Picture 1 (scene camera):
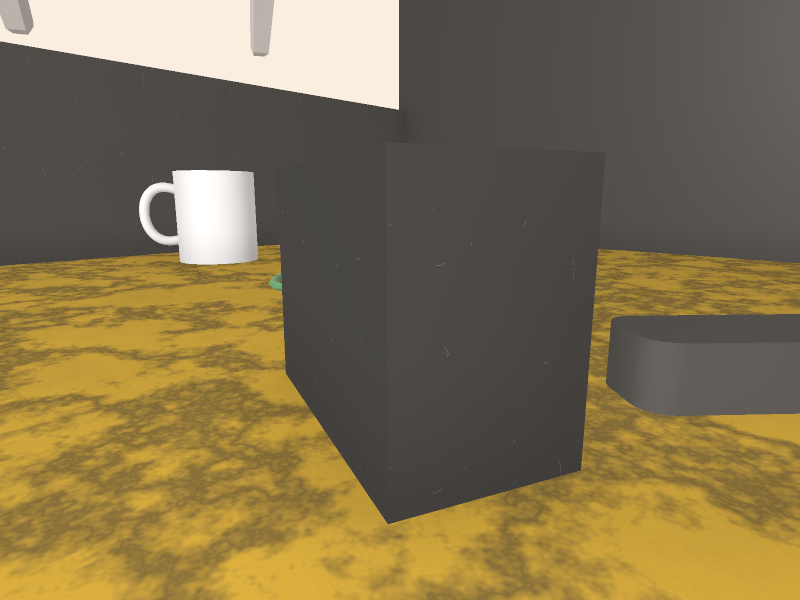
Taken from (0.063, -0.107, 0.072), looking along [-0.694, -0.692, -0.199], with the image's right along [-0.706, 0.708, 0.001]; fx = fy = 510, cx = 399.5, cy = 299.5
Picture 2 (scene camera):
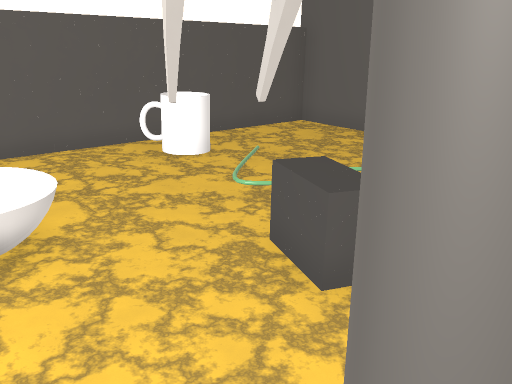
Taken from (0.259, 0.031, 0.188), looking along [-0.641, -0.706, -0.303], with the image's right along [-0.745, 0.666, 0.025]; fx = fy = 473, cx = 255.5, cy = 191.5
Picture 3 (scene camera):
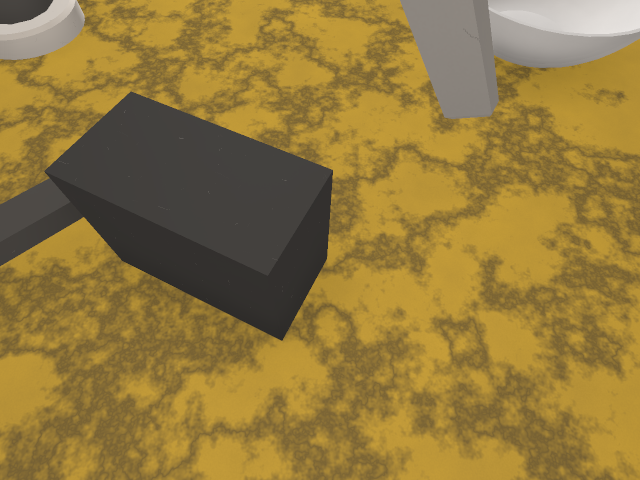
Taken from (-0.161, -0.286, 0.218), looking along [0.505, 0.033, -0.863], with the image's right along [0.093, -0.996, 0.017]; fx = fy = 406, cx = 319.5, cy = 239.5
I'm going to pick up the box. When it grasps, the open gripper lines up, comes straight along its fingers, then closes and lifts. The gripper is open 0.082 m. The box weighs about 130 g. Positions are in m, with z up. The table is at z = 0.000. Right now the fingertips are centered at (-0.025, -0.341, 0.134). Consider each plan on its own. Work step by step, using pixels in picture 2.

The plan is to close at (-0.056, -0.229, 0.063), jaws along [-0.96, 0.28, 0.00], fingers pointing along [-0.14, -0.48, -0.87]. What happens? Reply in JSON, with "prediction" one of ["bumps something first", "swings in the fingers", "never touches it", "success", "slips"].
Open fingertips: (280, 195) and (358, 185)
Their height above the table: 0.063 m
Way in: clear.
The fingers overlap it by 0.026 m from their tips.
Width at the pads: 0.057 m
Once gripped, the pads press on it about 5° from head-on.
Weight: about 130 g
Center of mass: (323, 216)
The pads can hold that.
Answer: {"prediction": "success"}

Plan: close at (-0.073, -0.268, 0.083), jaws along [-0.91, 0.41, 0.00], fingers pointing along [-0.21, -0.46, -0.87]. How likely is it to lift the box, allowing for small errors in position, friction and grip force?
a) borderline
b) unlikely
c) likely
Open fingertips: (263, 159) and (342, 155)
Their height above the table: 0.083 m
Way in: clear.
The fingers overlap it by 0.003 m from their tips.
Width at the pads: 0.056 m
Once gripped, the pads press on it head-on.
Weight: about 130 g
Center of mass: (323, 216)
The pads can hold that.
Answer: c

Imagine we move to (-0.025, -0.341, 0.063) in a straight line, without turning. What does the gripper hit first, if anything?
Path of the gripper's tip: (217, 98) to (217, 169)
Height above the table: 0.134 m to 0.063 m
Nothing is in the way.
Answer: Nothing

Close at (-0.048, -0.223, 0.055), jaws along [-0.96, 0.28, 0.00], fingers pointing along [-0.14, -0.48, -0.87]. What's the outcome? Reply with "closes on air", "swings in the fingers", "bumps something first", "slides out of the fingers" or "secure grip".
Open fingertips: (278, 208) and (357, 197)
Their height above the table: 0.055 m
Way in: clear.
The fingers overlap it by 0.035 m from their tips.
Width at the pads: 0.058 m
Once gripped, the pads press on it head-on.
Weight: about 130 g
Center of mass: (323, 216)
The pads can hold that.
Answer: secure grip

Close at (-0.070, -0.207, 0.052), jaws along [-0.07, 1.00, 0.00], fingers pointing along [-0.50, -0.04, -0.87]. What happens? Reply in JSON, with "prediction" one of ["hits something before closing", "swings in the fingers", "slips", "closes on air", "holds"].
Open fingertips: (312, 194) and (391, 217)
Their height above the table: 0.052 m
Way in: a finger hits the box at (294, 167).
Answer: {"prediction": "hits something before closing"}

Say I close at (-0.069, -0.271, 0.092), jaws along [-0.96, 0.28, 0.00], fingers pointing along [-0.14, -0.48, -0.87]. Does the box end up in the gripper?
Open fingertips: (259, 151) and (334, 145)
Their height above the table: 0.092 m
Way in: clear.
Between the pads: nothing. They close 0.008 m short of it.
Answer: No.

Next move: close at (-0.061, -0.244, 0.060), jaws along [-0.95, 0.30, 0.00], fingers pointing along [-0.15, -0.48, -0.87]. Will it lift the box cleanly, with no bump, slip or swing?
Open fingertips: (272, 193) and (349, 184)
Their height above the table: 0.060 m
Way in: clear.
The fingers overlap it by 0.030 m from their tips.
Width at the pads: 0.057 m
Once gripped, the pads press on it head-on.
Weight: about 130 g
Center of mass: (323, 216)
The pads can hold that.
Answer: Yes.

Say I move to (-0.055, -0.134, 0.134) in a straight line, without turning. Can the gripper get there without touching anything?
Path of the gripper's tip: (217, 98) to (430, 126)
Height above the table: 0.134 m to 0.134 m
Nothing is in the way.
Answer: Yes.
